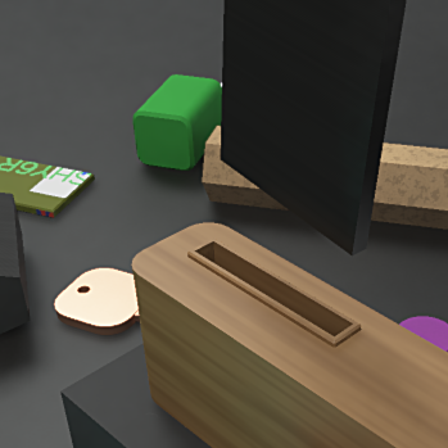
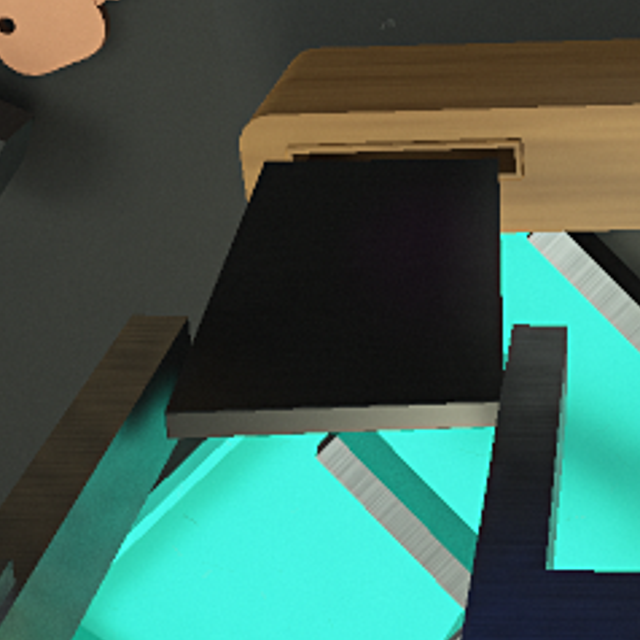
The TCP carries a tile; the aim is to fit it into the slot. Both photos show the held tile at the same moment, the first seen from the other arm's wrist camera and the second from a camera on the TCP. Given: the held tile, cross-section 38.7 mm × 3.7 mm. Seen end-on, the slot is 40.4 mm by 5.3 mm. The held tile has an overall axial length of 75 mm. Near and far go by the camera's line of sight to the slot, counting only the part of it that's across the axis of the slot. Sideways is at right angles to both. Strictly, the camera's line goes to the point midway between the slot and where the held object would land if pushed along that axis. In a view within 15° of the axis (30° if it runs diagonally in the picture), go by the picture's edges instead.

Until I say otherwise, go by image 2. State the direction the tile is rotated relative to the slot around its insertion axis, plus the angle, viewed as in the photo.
clockwise, 4°
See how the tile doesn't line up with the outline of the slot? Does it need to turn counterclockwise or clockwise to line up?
counterclockwise
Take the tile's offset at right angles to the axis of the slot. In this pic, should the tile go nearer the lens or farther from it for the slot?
Farther
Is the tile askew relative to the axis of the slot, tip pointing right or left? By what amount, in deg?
Left, 5 deg
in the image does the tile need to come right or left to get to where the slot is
right
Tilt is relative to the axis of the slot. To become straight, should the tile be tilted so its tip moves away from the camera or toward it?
It should be tilted so its tip moves toward the camera.
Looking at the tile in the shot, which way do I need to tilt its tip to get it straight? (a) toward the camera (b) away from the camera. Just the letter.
a
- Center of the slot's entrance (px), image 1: [269, 285]
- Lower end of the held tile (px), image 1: [289, 202]
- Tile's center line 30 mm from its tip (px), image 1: [301, 59]
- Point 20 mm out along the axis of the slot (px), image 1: [266, 199]
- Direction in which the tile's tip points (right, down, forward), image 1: [-0.07, 0.74, 0.66]
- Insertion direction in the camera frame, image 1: [0.01, 0.79, 0.62]
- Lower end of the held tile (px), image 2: [383, 169]
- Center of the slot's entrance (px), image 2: [404, 164]
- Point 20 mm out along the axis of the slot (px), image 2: [385, 212]
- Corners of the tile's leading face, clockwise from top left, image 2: [264, 160], [498, 158], [498, 177], [266, 181]
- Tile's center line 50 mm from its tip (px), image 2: [356, 315]
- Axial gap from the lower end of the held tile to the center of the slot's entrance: 16.4 mm
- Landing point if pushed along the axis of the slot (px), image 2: [399, 132]
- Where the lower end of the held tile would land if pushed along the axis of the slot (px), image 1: [290, 271]
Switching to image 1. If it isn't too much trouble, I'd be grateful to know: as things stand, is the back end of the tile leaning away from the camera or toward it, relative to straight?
Toward
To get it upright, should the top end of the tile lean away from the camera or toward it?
away
